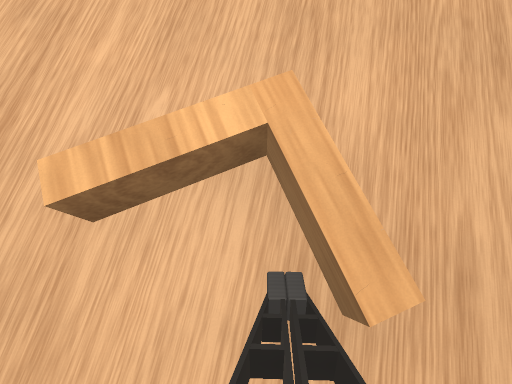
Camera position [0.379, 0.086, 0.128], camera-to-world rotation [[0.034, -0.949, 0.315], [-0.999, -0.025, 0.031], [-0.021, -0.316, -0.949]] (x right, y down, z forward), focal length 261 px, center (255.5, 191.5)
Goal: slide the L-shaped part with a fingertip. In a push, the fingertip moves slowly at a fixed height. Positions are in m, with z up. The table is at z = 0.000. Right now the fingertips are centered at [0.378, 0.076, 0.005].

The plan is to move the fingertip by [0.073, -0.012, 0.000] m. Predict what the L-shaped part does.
It slides, and turns counterclockwise by about 35° (seen from above).

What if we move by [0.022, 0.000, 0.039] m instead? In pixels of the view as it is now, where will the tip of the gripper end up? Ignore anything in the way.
[293, 211]

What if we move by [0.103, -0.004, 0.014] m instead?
[293, 71]
